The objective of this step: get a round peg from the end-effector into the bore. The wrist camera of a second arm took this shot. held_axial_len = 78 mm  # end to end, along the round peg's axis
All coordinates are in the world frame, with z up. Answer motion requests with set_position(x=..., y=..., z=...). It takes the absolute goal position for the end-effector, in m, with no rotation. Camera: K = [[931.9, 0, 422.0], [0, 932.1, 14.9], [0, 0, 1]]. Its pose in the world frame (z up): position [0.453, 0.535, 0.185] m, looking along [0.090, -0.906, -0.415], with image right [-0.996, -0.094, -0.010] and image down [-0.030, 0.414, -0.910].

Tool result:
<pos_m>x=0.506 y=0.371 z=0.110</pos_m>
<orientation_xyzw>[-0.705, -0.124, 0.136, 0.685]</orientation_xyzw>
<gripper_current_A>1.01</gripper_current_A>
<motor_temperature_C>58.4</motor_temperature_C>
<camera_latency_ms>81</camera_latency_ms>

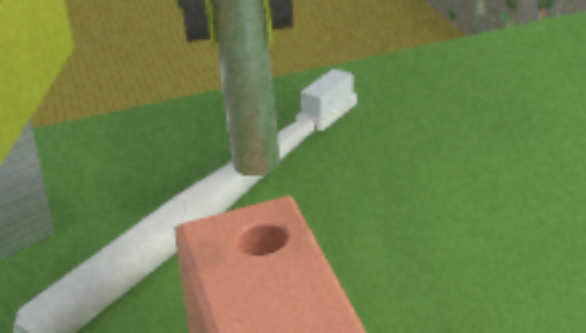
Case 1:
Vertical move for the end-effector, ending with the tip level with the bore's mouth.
set_position(x=0.506, y=0.371, z=0.086)
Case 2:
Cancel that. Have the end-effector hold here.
set_position(x=0.506, y=0.371, z=0.110)
